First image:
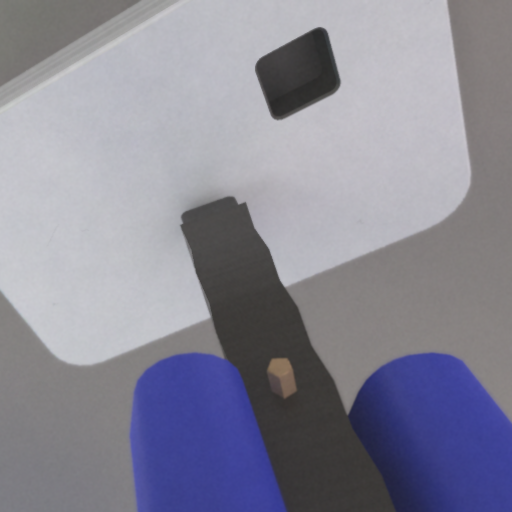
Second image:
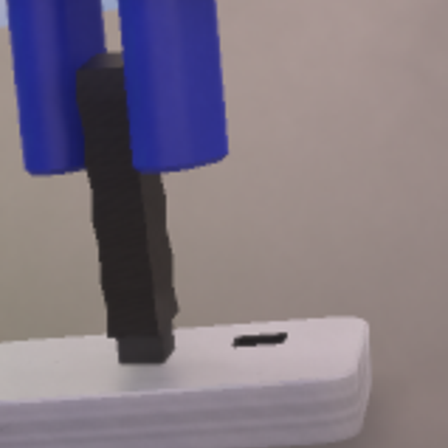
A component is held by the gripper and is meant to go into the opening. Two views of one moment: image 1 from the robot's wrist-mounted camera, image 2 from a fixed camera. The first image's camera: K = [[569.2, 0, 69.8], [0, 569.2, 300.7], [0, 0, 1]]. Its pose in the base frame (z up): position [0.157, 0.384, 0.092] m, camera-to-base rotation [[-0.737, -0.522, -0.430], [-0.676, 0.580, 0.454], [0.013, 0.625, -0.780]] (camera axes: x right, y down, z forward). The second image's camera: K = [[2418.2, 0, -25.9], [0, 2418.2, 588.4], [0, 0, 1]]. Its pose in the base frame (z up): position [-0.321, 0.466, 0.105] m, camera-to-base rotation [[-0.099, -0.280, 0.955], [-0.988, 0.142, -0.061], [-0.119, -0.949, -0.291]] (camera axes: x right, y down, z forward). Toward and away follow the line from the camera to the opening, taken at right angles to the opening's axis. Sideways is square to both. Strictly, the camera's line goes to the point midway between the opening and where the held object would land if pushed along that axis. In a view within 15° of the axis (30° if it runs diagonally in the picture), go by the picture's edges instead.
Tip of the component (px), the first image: [211, 223]
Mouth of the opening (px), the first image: [298, 76]
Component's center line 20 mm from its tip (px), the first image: [247, 311]
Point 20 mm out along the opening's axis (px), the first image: [356, 133]
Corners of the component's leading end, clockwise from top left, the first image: [180, 212], [232, 194], [242, 233], [192, 250]
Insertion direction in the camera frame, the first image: [-0.01, -0.63, 0.78]
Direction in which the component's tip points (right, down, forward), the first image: [-0.06, -0.70, 0.72]
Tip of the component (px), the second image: [147, 357]
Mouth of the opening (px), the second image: [259, 340]
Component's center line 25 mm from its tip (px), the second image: [131, 223]
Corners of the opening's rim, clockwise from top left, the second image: [237, 336], [286, 332], [282, 343], [232, 347]
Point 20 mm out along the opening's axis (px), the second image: [250, 233]
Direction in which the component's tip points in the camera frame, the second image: [0.14, 0.91, 0.39]
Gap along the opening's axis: 2 mm
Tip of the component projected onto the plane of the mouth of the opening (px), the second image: [148, 365]
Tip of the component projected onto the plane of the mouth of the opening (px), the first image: [209, 218]

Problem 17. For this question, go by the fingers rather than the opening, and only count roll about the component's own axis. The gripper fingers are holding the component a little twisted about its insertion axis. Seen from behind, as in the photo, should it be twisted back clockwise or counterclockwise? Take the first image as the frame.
Clockwise

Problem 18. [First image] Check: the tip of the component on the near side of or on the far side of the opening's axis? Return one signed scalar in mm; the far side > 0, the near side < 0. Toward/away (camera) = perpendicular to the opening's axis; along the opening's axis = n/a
+12

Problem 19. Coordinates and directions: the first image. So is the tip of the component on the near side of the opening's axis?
No

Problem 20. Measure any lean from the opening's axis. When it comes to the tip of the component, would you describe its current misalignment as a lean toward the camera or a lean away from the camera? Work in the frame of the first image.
Toward

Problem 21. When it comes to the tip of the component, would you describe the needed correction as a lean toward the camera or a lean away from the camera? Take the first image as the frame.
Away

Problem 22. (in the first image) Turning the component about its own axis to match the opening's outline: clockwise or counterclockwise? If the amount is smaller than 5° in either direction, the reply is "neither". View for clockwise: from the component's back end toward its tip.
Counterclockwise

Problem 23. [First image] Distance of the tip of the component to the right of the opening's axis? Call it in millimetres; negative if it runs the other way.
-21

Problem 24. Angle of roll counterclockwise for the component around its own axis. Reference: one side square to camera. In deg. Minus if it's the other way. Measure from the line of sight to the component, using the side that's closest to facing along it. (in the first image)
-4.7
